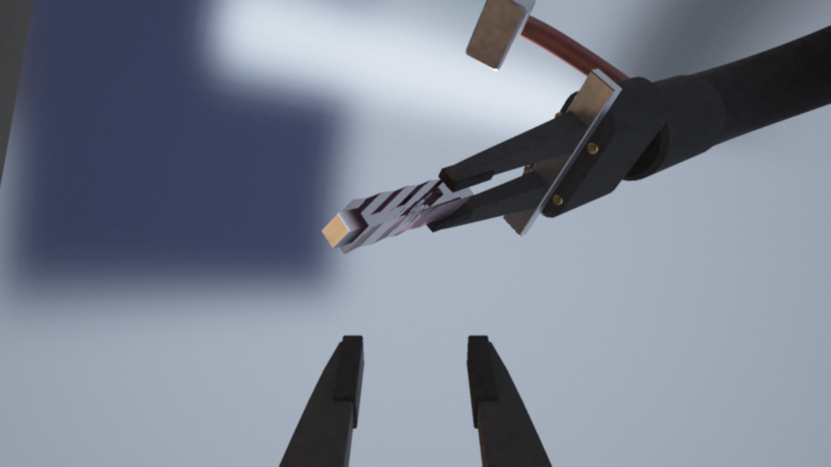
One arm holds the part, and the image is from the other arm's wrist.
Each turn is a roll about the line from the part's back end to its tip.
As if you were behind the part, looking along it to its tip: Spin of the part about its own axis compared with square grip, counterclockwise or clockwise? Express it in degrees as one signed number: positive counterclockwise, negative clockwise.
14
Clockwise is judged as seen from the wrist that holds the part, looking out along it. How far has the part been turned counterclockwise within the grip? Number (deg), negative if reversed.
14
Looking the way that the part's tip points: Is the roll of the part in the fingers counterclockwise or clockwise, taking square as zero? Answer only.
Counterclockwise
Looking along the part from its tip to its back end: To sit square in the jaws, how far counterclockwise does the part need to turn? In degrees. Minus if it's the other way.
14
